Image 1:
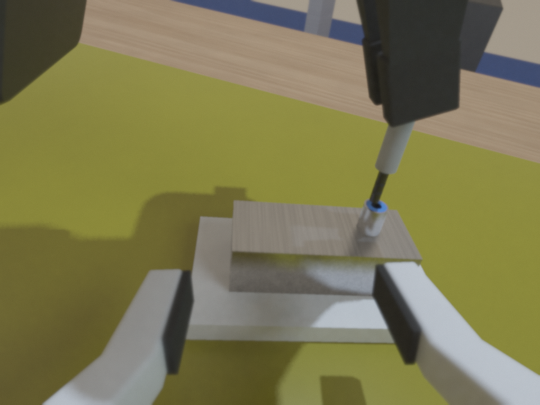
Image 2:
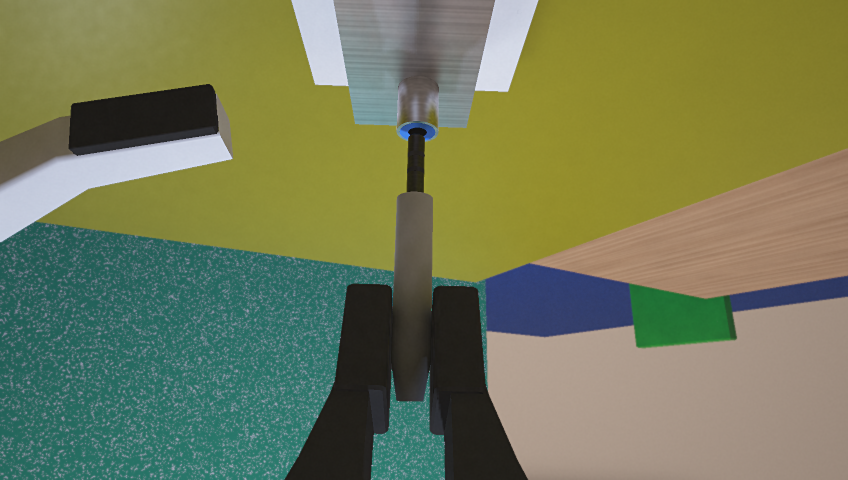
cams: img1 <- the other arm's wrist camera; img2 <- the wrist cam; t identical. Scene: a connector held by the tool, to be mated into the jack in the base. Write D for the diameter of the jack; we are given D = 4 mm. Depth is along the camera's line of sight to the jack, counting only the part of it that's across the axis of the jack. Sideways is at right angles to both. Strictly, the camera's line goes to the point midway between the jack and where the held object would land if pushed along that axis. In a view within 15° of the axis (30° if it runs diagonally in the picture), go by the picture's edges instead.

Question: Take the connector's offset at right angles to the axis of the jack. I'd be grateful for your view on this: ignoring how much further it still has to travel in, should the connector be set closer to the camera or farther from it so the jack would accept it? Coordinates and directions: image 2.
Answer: farther
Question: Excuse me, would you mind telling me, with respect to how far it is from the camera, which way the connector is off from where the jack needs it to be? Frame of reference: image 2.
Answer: Too near the camera
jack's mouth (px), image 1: [376, 205]
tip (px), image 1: [373, 201]
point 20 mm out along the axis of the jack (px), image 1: [394, 157]
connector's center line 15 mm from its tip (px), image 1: [386, 165]
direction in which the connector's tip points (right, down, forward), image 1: [-0.12, 0.79, 0.60]
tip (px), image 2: [416, 136]
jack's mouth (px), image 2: [417, 132]
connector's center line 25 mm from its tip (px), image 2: [413, 252]
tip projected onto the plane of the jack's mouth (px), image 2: [416, 128]
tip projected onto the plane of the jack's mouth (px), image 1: [372, 205]
